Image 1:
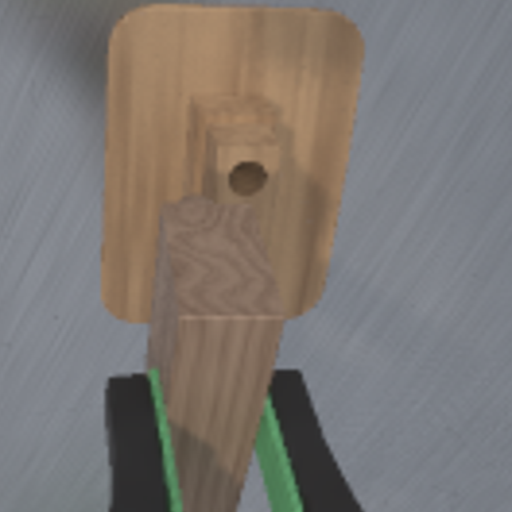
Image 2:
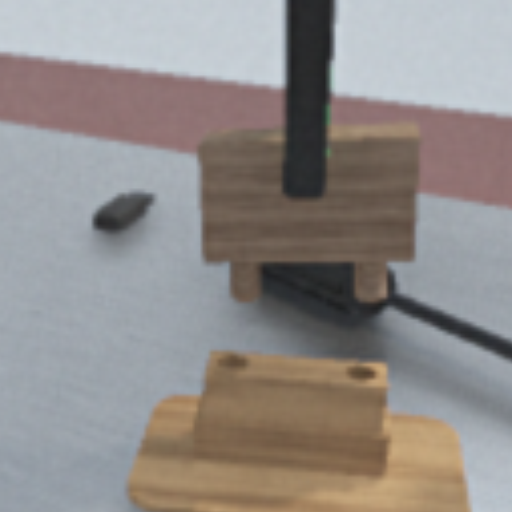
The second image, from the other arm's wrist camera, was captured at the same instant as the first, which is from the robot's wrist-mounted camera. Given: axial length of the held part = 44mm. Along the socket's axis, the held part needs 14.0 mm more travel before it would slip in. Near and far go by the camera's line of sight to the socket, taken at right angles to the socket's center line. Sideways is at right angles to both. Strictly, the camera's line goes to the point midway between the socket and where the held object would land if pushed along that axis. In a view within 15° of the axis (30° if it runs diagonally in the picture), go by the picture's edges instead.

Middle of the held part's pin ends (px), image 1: (184, 276)
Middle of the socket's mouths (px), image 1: (239, 244)
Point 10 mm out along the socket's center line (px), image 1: (248, 269)
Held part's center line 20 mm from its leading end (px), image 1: (196, 342)
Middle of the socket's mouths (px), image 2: (296, 367)
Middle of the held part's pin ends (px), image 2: (307, 297)
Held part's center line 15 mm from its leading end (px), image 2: (307, 243)
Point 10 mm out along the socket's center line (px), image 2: (299, 333)
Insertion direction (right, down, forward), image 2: [0.01, 0.88, 0.48]
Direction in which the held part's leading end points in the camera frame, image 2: [0.08, 0.90, 0.44]
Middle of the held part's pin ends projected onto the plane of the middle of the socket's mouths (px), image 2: (303, 344)
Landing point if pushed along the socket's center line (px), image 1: (175, 241)
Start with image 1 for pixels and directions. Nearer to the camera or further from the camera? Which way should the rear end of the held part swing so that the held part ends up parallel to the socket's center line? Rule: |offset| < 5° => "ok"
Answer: ok
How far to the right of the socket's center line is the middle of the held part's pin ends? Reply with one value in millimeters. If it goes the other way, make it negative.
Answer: -13.2
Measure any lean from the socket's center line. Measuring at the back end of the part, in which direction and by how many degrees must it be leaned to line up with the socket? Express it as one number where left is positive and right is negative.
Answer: -3°
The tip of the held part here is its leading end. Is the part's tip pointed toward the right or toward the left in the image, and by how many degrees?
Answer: Toward the right, 3°
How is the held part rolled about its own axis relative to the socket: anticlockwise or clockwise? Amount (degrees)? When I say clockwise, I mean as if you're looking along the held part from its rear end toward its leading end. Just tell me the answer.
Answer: 0°
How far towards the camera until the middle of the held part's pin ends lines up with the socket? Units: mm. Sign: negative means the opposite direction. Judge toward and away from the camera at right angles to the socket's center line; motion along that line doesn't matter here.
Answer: -6.1
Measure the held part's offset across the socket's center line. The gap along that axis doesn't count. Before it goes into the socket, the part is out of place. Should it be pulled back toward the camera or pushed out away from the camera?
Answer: Pushed out
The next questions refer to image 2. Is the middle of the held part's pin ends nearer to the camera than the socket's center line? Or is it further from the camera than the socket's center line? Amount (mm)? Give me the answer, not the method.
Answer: 14.5 mm further
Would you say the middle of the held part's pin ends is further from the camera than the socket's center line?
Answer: Yes
